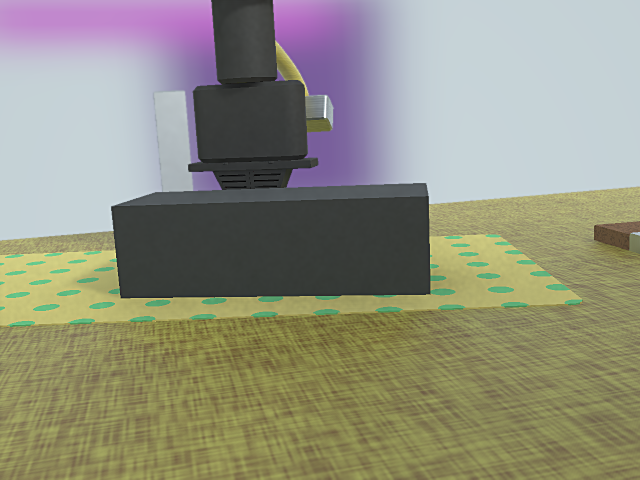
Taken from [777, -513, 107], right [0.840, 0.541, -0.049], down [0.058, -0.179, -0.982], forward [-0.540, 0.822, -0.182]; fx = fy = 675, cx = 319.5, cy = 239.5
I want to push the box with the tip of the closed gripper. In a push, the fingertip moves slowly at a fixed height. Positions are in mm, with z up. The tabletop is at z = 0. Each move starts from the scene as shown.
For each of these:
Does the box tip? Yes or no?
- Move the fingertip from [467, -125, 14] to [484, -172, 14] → No
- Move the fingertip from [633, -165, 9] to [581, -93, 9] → No
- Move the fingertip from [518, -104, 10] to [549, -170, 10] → No
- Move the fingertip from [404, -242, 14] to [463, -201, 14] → No
